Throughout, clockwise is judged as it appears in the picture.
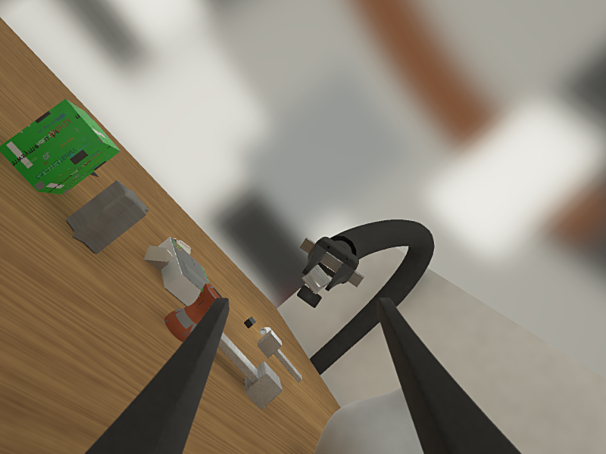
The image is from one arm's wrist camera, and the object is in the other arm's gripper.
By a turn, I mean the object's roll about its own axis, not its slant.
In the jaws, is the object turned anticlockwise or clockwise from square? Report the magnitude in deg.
14° clockwise
